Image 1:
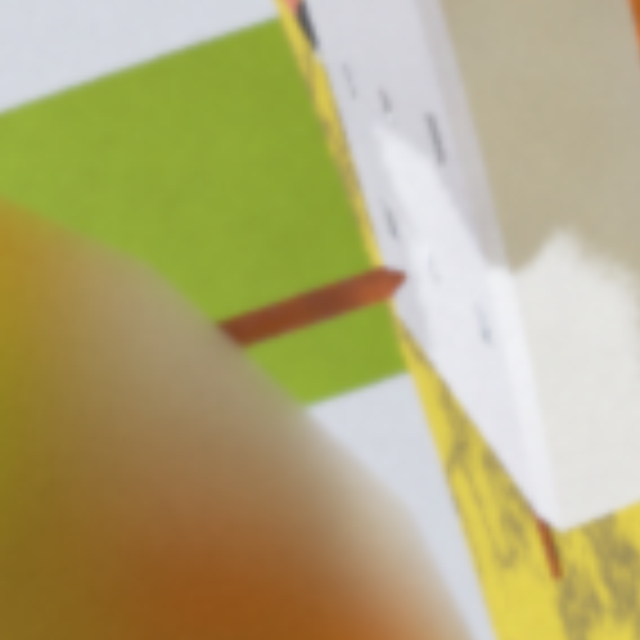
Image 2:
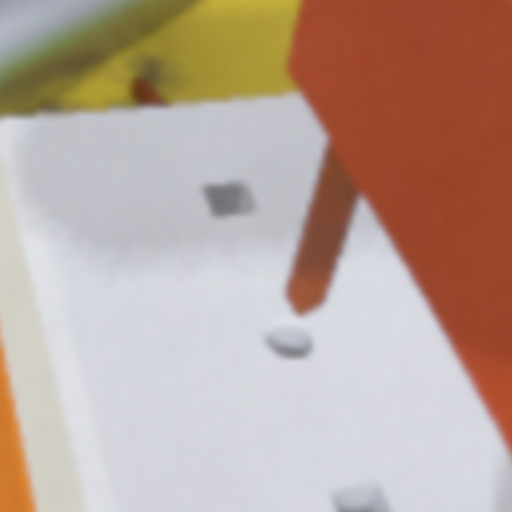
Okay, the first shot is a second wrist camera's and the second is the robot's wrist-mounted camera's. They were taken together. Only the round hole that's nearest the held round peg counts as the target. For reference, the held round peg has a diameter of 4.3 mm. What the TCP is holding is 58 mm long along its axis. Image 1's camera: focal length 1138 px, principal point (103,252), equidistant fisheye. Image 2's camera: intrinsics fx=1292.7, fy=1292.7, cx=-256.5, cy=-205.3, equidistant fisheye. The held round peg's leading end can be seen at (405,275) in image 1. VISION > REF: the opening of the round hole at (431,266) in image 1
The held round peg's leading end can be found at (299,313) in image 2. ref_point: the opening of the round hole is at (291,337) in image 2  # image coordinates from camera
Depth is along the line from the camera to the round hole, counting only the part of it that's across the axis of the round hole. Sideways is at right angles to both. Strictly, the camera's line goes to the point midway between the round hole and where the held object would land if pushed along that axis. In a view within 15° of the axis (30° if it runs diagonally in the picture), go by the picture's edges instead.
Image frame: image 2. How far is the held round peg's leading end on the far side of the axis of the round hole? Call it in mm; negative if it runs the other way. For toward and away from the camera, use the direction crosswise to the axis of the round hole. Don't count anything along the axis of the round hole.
0.0

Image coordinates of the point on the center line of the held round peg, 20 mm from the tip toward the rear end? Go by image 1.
(253,327)

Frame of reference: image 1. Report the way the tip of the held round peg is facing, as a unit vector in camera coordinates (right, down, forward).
[0.94, -0.32, -0.09]

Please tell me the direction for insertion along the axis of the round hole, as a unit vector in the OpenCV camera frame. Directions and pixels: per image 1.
[0.94, -0.32, -0.09]

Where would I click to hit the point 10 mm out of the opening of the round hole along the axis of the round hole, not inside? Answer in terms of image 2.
(315,262)

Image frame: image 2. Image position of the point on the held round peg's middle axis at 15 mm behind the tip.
(336,192)

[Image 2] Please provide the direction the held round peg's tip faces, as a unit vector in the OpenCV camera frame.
[0.03, 0.92, 0.40]

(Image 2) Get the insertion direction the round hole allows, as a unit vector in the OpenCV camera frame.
[0.03, 0.92, 0.40]

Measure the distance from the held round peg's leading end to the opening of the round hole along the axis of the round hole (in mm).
3.4 mm

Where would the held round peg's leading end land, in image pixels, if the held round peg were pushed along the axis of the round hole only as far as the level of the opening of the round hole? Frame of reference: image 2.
(291,337)

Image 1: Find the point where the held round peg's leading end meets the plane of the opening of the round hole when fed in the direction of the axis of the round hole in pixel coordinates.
(431,266)
